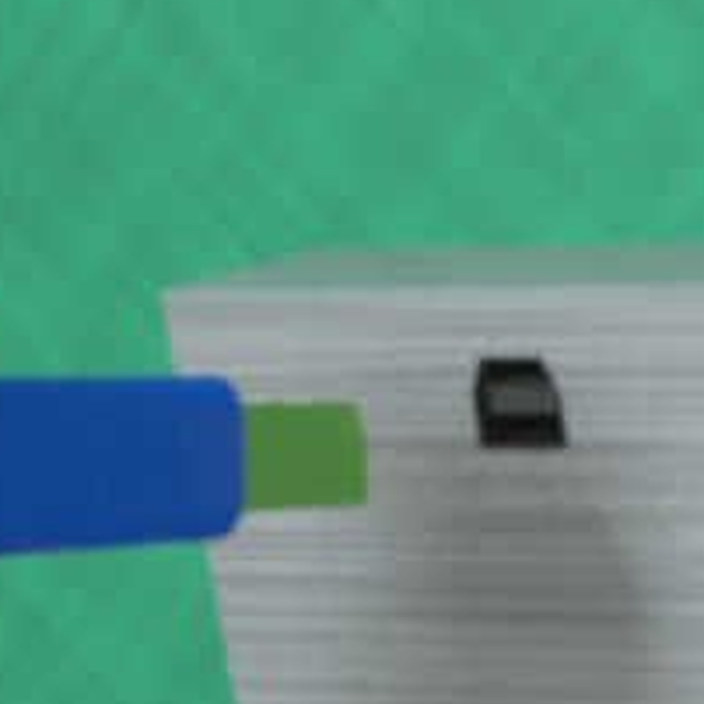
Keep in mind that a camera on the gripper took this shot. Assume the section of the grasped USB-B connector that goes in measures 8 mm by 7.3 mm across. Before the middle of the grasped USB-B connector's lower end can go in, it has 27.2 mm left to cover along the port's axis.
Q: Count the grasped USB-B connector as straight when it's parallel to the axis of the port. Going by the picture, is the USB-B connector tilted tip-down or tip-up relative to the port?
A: tip-down
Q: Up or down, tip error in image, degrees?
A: Down 13°
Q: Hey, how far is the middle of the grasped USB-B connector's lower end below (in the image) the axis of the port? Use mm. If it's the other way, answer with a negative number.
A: -1.7
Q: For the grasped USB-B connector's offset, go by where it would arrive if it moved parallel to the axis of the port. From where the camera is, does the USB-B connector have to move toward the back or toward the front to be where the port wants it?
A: back
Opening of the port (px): x=517, y=403
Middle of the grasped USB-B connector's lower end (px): x=324, y=451
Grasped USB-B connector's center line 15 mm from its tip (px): x=152, y=458
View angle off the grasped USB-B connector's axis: 43°
